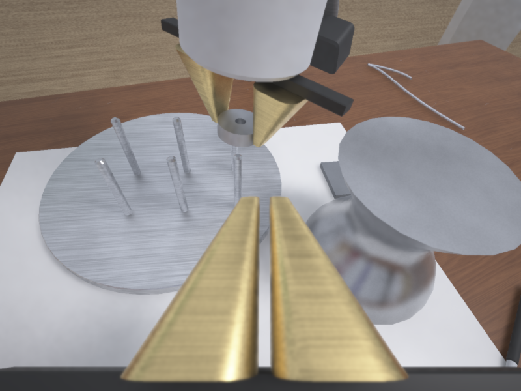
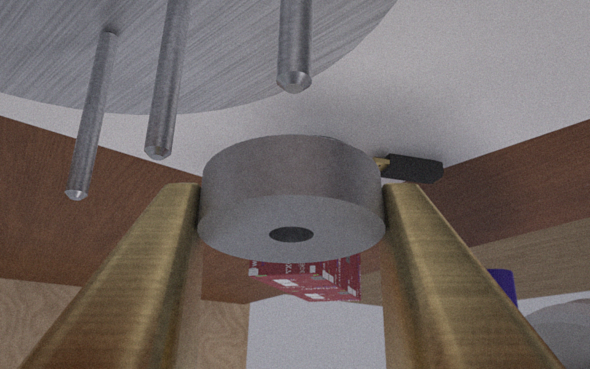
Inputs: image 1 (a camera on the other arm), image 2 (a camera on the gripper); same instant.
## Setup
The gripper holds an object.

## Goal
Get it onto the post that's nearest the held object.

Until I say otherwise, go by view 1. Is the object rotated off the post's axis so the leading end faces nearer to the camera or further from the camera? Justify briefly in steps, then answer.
If it were straight, the object would be seen about 52° from end-on
It's seen about 55° from end-on
Its rear end leans 55 - 52 = 3° further from the camera, so its leading end points nearer to the camera
So: nearer
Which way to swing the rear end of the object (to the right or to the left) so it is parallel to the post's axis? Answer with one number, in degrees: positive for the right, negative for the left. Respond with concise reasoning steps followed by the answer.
Leading end at (239,133)
10 mm back along its center line: (240,120)
If it were straight, that would be at (239,121)
The difference has a component of 1.2 px to the right
At about 1.55 px/mm, that's 1.2 / 1.55 = 0.8 mm
Its rear end leans asin(0.8 / 10) = 5° that way, so its leading end points to the left
So: -5
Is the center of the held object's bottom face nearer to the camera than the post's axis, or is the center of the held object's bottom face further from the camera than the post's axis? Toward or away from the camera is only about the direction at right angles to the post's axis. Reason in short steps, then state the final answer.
View 1: leading end at (239,133), post at (237,155)
View 2: leading end at (291,180), post at (293,88)
Let g be the gap along the axis, d the offset away from view 1's camera, and s the offset to the right in view 1
s ≈ 1.0 mm
In view 1 it looks 14.7 mm out along the axis: 0.74 g + 0.67 d = 14.7
In view 2 it looks 15.2 mm out along the axis: 0.84 g - 0.41 d - 0.35 s = 15.2
Solving: g = 19.0 mm, d = 1.0 mm
So: further
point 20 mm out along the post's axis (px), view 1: (237,133)
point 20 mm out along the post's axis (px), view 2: (290,189)
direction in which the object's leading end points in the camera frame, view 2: [0.00, -0.89, 0.45]
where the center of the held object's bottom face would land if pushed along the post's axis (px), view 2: (294,84)
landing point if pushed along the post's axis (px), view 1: (239,154)
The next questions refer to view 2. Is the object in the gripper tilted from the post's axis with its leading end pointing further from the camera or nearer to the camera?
further
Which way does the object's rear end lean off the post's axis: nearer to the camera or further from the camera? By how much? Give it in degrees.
nearer, 5°
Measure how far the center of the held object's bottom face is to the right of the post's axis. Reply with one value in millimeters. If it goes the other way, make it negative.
+0.1
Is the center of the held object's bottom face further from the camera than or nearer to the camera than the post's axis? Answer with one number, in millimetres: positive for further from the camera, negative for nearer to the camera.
-1.4
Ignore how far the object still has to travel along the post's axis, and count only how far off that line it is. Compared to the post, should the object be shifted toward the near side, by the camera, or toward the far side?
Toward the far side, 1.4 mm.
